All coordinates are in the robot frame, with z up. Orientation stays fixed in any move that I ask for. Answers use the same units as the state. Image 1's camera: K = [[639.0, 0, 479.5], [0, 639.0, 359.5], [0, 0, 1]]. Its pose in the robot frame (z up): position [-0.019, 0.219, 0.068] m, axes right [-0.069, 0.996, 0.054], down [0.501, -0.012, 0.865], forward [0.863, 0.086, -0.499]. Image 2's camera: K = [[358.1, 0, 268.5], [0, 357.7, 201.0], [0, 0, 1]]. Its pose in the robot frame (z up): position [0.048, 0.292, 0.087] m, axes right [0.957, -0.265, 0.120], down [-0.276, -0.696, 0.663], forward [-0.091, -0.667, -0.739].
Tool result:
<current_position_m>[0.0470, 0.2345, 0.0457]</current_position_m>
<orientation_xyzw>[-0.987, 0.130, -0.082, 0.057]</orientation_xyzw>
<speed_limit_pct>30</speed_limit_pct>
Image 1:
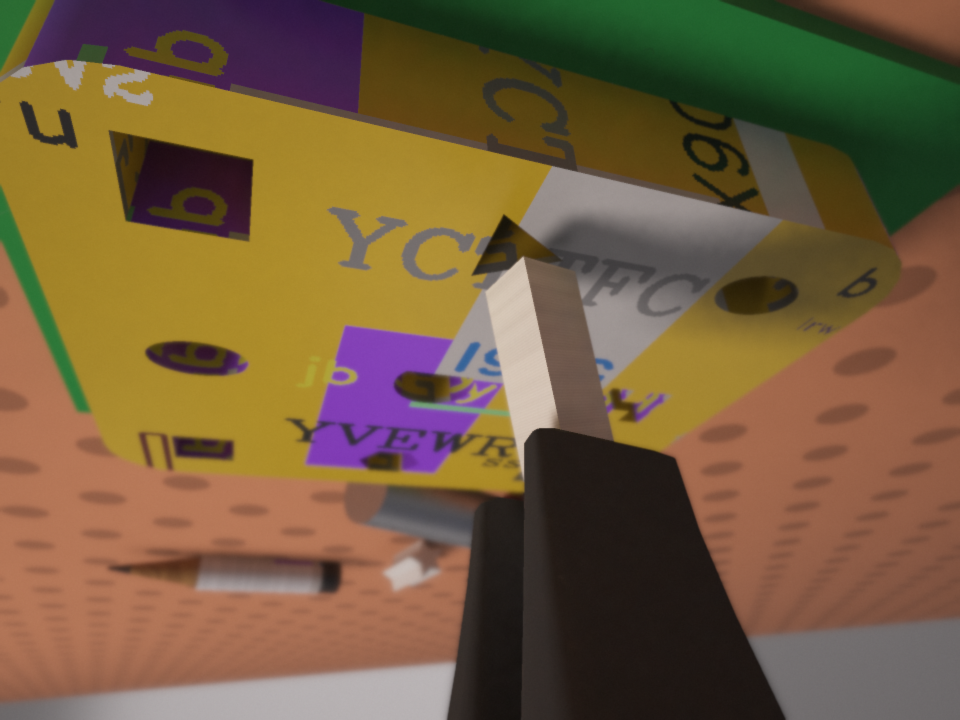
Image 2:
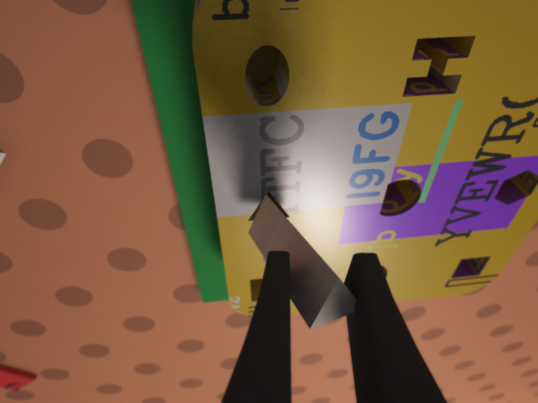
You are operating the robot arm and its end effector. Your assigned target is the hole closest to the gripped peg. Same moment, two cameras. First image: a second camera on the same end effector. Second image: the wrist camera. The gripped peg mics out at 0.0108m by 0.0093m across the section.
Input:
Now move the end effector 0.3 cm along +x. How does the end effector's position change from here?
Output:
[0.0030, 0.0000, 0.0000]
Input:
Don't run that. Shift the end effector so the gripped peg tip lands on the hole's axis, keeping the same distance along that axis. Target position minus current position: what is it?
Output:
[0.0004, -0.0014, 0.0000]
